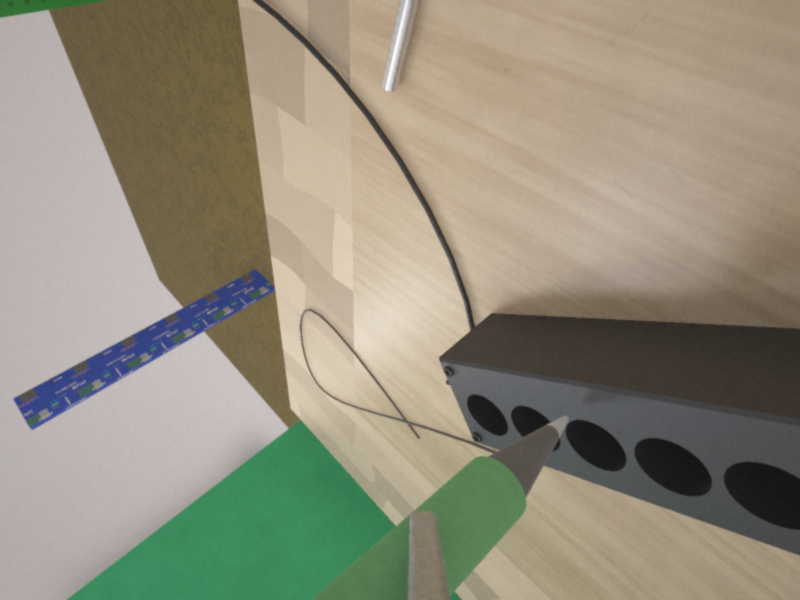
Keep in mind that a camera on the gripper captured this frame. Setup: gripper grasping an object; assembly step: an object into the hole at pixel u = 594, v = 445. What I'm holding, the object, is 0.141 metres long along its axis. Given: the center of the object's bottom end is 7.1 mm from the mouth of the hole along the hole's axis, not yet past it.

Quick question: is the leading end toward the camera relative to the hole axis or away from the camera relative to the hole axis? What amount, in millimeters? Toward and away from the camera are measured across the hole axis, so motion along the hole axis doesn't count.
Toward, 12.3 mm
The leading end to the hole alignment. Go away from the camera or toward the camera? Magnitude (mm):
Away, 12.3 mm
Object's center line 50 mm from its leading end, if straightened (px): [472, 530]
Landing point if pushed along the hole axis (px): [577, 405]
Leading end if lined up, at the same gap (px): [584, 459]
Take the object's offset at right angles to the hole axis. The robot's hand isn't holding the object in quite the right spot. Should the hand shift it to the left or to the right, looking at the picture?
It should shift it to the right.
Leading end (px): [566, 418]
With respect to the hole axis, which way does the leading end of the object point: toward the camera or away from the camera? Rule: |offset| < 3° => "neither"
Away
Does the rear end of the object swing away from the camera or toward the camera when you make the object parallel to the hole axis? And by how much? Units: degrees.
Away, 13°
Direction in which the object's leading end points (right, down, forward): [0.70, -0.31, 0.64]
